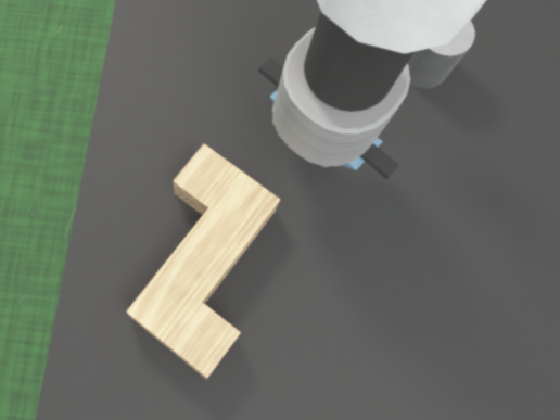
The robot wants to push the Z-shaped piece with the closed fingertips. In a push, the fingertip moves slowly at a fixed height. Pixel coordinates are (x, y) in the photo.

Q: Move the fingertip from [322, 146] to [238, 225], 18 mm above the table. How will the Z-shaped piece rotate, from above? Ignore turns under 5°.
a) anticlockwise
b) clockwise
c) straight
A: c
